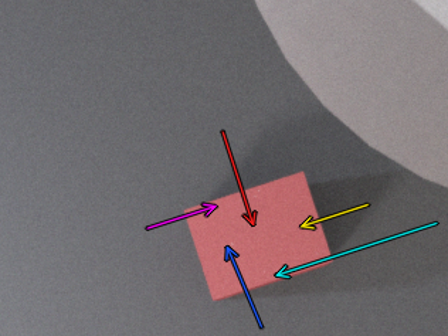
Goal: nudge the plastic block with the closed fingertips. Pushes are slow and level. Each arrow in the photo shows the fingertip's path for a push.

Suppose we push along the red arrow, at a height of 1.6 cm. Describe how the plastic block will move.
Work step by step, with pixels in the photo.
The push goes from [222, 131] to [253, 224].
In the photo, it goes mostly down.
The center of mass is at [258, 239].
The push's line passes through the center of mass.
Pushing down, through the center of mass, slides it with almost no turn.
Answer: It slides along with almost no turn.
